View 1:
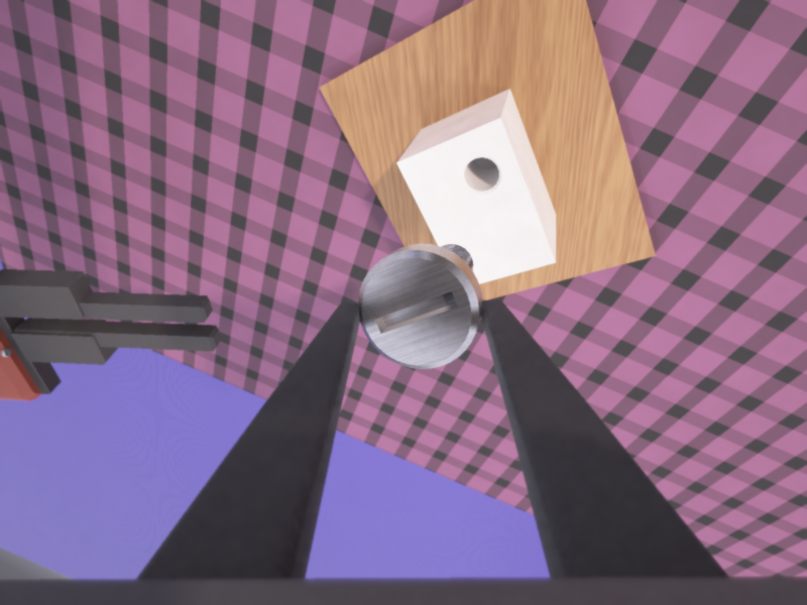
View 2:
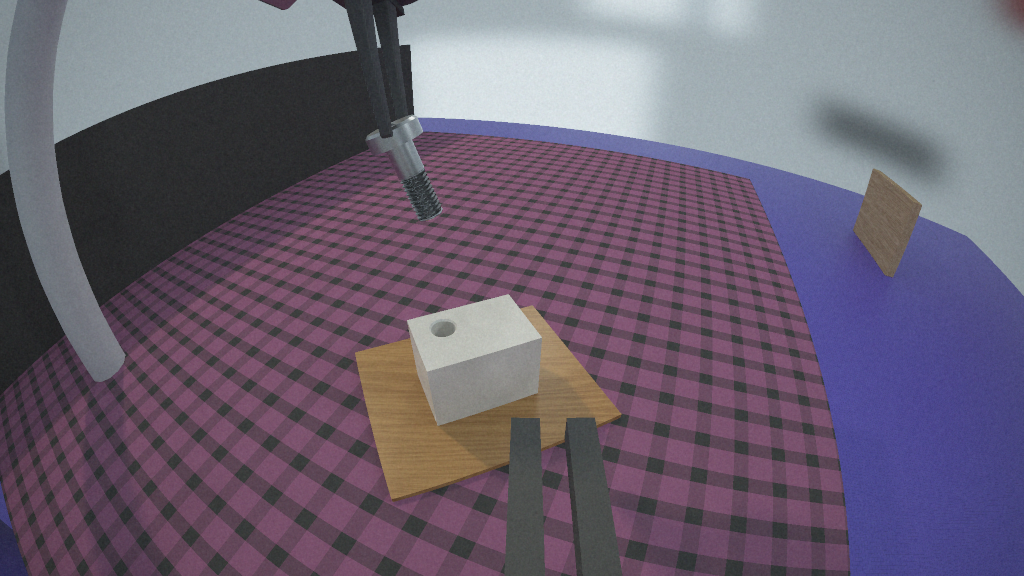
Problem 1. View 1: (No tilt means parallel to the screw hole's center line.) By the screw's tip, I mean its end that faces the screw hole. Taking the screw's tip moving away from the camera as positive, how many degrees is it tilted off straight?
18.7°
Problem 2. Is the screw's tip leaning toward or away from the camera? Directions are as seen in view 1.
It's leaning away from the camera.
